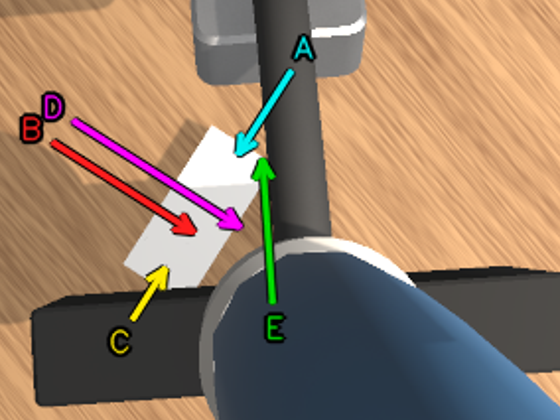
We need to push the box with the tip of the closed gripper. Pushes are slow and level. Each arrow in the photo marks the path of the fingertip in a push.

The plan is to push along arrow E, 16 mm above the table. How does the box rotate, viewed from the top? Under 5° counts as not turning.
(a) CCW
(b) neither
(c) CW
a
